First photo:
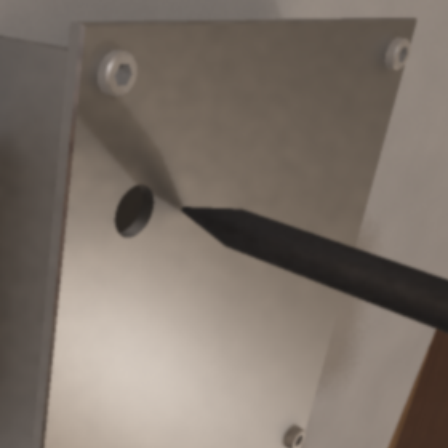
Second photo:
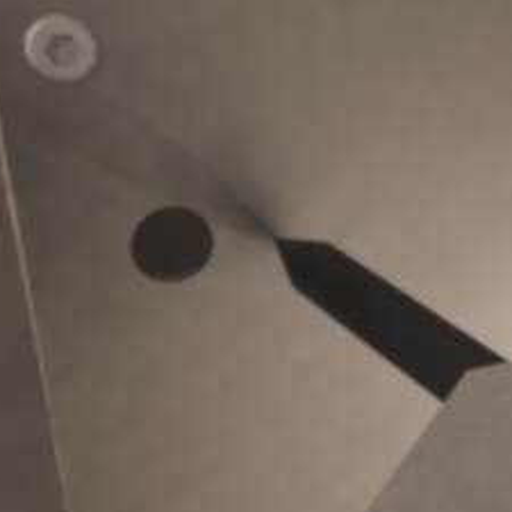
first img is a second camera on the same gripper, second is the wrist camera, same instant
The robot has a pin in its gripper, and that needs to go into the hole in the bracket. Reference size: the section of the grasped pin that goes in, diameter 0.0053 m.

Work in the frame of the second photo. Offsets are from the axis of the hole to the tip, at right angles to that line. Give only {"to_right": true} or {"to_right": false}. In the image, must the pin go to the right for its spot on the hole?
{"to_right": false}
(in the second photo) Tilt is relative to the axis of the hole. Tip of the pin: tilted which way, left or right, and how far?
5° to the left
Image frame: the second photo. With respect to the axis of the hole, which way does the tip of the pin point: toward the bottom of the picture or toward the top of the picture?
up
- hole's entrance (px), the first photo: (134, 211)
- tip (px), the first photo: (182, 209)
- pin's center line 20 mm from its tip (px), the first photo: (325, 261)
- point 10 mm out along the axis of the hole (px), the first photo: (197, 236)
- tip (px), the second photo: (278, 241)
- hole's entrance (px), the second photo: (172, 245)
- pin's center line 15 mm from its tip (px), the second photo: (353, 295)
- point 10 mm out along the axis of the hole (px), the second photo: (205, 280)
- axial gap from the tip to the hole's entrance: 0.2 mm
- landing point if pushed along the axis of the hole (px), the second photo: (277, 241)
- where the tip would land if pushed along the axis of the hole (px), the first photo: (181, 208)
